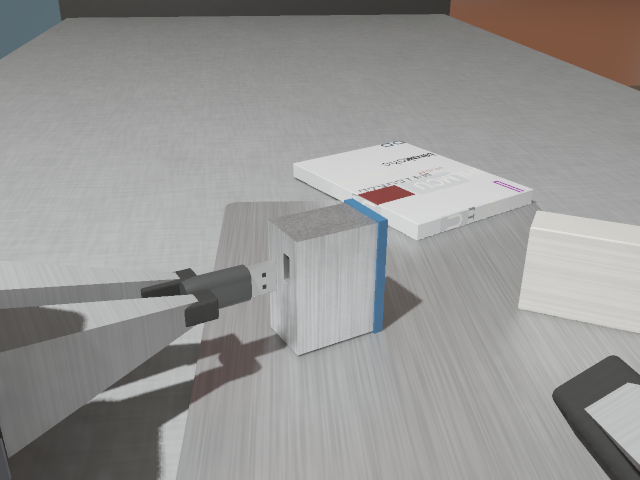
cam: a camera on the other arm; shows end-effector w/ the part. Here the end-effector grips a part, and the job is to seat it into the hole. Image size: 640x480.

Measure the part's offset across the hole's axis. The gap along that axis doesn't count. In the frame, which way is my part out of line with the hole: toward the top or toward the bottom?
bottom

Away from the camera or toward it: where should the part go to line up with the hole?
Away from it

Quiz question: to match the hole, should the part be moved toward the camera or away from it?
Away from it
